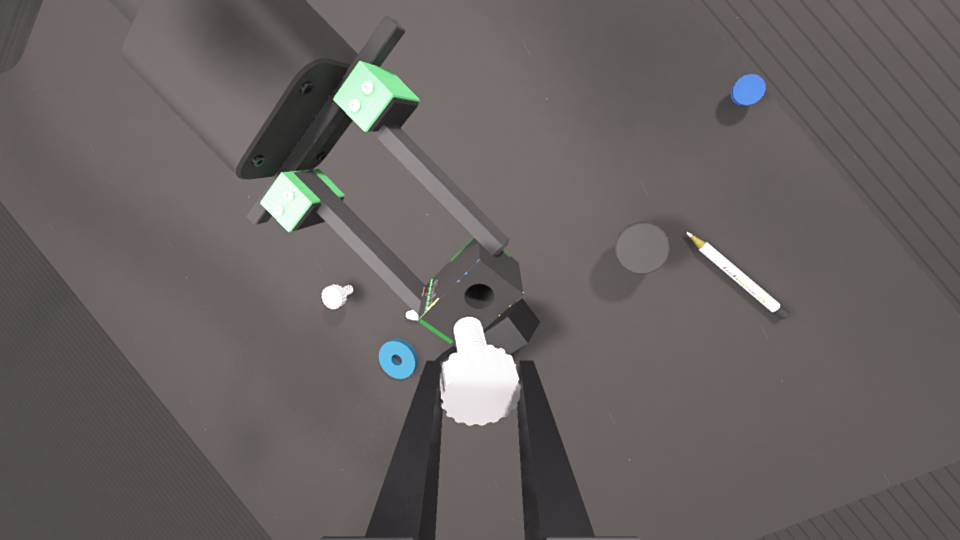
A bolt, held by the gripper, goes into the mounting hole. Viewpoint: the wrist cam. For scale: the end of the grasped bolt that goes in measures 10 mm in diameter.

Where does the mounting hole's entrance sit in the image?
(479, 296)

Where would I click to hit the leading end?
(468, 328)

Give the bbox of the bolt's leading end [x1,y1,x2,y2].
[454, 316, 481, 338]

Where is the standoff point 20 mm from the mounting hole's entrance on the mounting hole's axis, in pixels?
(479, 329)

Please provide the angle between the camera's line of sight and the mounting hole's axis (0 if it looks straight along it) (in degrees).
33

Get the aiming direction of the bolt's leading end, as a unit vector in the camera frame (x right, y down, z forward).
[-0.15, -0.51, 0.85]

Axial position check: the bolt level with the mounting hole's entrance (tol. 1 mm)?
No

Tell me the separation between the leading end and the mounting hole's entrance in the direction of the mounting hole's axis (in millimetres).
12.5

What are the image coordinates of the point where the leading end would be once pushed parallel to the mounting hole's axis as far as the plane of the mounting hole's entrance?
(468, 307)

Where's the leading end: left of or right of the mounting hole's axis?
Left

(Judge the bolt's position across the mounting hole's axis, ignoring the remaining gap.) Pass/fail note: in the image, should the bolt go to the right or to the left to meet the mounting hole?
To the right

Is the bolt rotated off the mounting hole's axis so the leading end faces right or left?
Left

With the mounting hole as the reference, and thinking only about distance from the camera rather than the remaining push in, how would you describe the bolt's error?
Further from the camera than the target

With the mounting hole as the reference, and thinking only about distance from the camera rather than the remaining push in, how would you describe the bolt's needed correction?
Closer to the camera

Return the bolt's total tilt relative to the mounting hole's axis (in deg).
9
